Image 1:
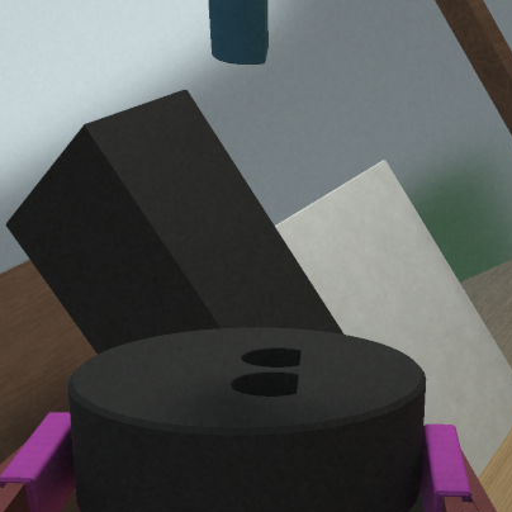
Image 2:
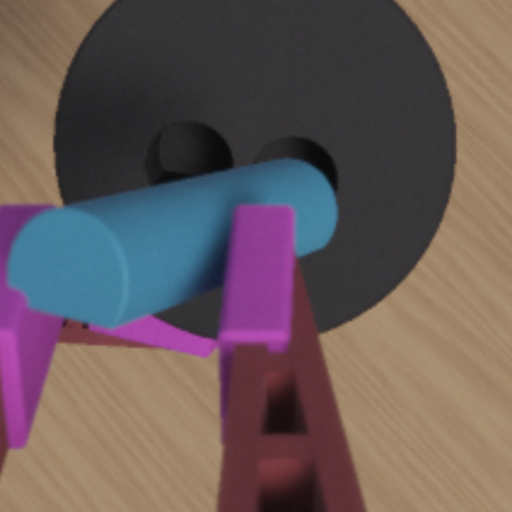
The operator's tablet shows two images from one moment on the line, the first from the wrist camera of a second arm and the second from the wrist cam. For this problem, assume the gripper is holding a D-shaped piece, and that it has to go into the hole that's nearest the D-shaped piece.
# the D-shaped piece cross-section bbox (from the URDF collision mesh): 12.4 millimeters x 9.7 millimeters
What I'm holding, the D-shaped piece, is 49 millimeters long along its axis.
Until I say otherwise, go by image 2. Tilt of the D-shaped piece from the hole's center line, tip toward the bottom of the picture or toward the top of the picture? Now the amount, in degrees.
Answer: down, 2°
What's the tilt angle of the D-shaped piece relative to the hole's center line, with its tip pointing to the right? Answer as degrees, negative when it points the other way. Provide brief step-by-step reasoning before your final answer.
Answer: Tip at (289, 209)
30 mm back along its center line: (169, 246)
If it were straight, that would be at (281, 263)
The difference has a component of 114.1 px to the left
At about 10.07 px/mm, that's 114.1 / 10.07 = 11.3 mm
Its rear end leans asin(11.3 / 30) = 22° that way, so its tip points to the right
Answer: 22
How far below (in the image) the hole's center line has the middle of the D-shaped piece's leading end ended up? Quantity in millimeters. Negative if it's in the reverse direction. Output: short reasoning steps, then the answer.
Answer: Tip at (289, 209), hole at (293, 180)
Gap along the axis ≈ 55.5 mm
Pushed straight in, it lands at (298, 148)
Its miss has a component of 32.5 px toward the top of the picture
Scale that way ≈ 6.18 px/mm
Offset = 32.5 / 6.18 = 5.3 mm
Answer: -5.3
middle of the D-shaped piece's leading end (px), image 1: (247, 55)
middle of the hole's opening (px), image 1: (277, 356)
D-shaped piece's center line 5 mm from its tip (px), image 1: (246, 25)
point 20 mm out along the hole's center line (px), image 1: (277, 255)
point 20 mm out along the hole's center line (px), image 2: (290, 202)
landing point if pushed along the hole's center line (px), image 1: (250, 356)
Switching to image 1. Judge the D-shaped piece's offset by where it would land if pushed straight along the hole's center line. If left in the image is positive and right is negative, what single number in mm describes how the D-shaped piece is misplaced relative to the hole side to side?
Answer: +5.3 mm
